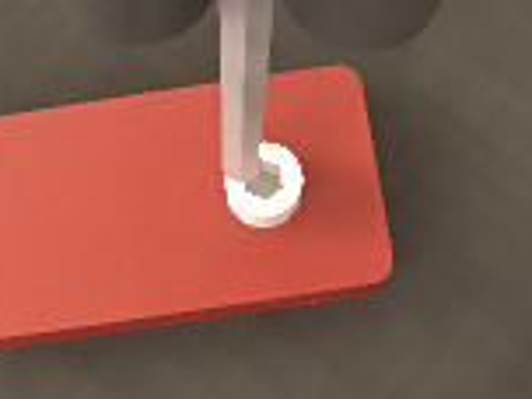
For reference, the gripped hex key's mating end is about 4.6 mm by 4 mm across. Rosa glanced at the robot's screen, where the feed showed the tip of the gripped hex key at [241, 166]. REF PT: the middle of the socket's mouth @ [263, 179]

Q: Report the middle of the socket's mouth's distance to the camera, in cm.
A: 14.4 cm
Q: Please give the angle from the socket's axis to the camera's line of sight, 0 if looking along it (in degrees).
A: 15
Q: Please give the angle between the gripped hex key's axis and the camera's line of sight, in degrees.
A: 16
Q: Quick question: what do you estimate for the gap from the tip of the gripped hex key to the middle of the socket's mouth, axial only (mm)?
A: 8.9
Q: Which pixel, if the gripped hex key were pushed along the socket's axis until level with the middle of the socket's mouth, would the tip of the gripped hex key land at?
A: [243, 186]
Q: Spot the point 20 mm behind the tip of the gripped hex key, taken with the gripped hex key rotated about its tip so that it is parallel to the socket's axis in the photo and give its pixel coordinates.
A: [233, 109]
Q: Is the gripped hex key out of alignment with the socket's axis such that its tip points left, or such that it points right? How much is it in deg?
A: 2° left
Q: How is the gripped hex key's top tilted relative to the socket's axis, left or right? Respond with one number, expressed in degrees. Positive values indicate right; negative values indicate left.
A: +2
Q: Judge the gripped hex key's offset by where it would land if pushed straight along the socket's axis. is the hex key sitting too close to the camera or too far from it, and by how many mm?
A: too close to the camera, 0.7 mm
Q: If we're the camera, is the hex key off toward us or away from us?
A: toward us
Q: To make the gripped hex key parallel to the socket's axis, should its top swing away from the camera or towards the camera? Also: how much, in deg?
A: 1° away
